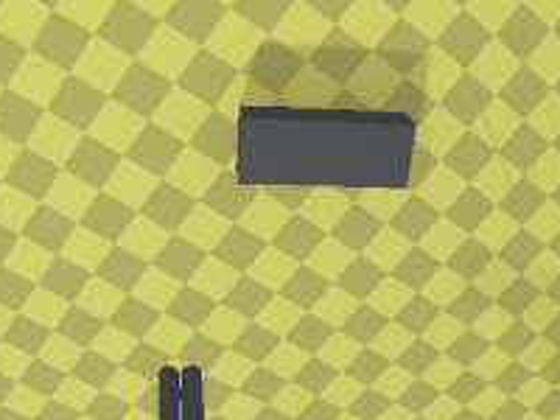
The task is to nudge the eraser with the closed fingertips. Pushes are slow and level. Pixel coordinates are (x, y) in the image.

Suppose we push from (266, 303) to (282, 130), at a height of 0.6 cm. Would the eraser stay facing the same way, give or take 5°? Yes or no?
No
